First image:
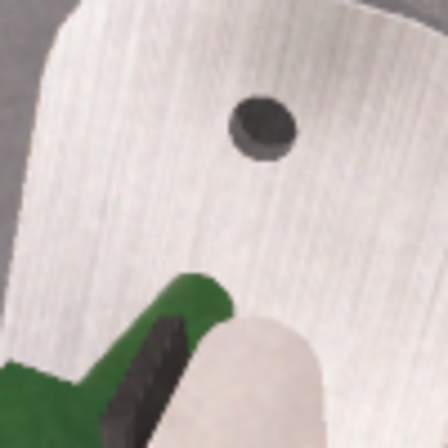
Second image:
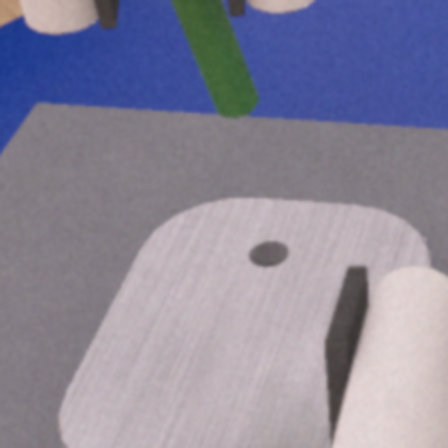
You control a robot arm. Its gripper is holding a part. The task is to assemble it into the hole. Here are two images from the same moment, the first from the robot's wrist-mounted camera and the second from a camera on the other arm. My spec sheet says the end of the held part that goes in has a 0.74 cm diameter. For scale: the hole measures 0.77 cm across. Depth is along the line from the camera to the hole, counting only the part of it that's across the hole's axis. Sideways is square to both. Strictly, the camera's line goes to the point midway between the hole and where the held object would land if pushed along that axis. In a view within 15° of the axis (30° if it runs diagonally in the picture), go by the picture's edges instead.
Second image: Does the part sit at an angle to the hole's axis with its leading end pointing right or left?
Right

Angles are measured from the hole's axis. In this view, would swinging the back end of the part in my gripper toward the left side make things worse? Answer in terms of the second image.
Yes

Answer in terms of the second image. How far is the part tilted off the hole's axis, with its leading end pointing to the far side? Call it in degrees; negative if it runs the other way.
+1

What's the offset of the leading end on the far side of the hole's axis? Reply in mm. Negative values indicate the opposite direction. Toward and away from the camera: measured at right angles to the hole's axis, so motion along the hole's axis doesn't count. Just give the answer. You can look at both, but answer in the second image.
-5.6

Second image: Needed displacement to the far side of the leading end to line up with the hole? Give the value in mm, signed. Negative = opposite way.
+5.6
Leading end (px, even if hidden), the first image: [203, 302]
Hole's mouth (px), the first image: [262, 129]
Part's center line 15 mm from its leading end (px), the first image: [142, 374]
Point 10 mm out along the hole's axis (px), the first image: [246, 158]
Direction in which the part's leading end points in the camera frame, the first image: [0.19, -0.50, 0.85]
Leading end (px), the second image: [240, 109]
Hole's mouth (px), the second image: [269, 253]
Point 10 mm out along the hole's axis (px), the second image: [261, 211]
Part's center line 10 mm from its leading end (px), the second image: [220, 59]
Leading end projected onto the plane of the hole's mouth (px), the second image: [270, 272]
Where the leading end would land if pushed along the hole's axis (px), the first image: [267, 176]
